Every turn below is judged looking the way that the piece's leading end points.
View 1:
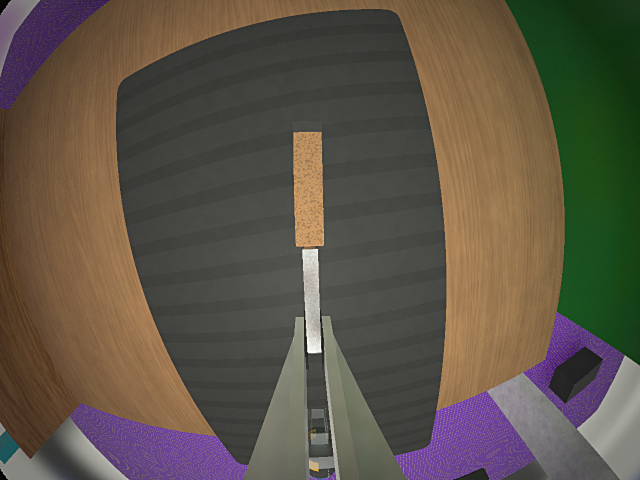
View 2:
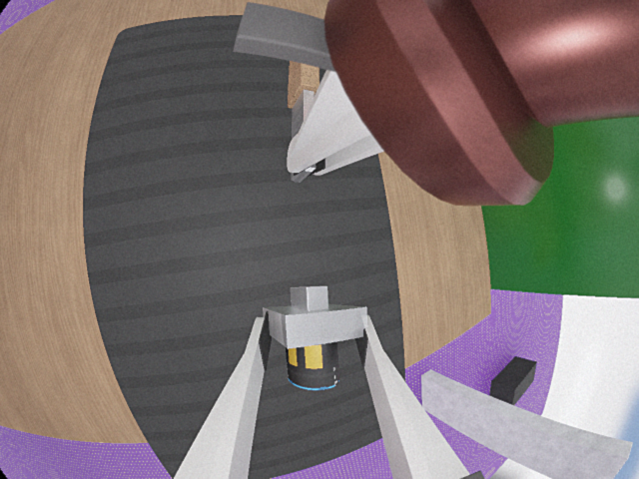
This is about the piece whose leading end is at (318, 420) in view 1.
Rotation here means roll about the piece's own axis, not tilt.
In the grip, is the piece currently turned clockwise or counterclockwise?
Clockwise

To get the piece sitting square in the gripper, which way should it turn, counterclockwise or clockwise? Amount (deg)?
Counterclockwise, 22 degrees
